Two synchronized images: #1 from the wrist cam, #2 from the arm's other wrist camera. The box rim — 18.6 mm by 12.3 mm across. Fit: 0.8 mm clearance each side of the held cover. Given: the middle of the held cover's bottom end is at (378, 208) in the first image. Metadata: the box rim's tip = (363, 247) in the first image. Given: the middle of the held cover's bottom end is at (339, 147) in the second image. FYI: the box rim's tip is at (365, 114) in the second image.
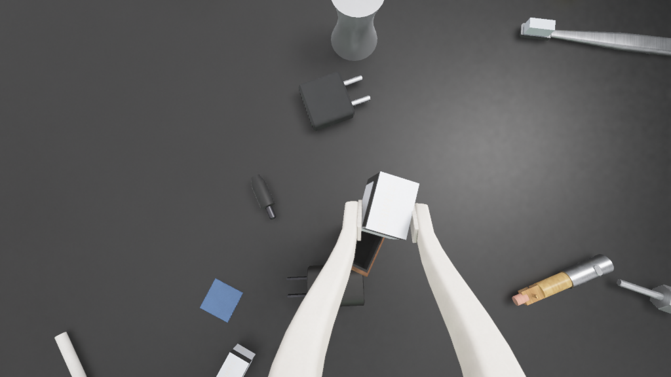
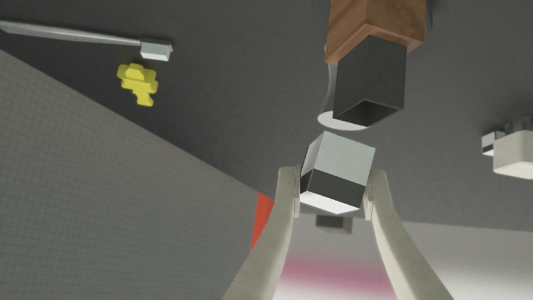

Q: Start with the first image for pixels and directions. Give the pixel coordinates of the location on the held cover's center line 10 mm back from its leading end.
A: (385, 207)
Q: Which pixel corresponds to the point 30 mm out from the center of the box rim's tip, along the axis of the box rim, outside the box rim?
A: (369, 251)
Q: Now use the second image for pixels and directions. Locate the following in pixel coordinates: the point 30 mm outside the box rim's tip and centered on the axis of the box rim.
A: (357, 217)
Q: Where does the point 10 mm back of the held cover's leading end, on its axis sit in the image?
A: (331, 175)
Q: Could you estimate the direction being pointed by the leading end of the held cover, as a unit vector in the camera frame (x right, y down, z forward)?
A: [0.30, -0.92, 0.24]
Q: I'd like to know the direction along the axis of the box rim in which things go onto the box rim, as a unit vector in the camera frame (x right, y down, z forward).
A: [0.14, -0.95, 0.27]
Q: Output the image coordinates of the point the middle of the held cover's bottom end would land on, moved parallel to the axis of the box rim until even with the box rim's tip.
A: (340, 131)
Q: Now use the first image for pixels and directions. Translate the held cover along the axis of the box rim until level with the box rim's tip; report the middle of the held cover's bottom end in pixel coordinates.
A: (377, 209)
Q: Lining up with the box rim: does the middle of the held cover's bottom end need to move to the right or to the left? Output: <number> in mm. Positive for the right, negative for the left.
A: -6.5
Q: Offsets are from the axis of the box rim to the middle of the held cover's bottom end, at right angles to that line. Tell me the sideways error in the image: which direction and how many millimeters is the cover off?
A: Right, 6.5 mm
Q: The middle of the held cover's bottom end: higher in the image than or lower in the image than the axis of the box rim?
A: Higher
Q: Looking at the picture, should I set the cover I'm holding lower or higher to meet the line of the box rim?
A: lower
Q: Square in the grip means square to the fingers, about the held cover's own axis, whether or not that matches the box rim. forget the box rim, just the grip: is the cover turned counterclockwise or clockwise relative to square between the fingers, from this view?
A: clockwise
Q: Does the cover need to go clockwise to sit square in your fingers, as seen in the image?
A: No
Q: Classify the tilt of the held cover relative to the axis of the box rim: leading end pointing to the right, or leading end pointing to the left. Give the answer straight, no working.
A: Left
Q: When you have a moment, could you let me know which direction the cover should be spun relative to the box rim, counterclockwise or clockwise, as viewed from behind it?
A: Clockwise
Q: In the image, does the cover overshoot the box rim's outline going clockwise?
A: No.
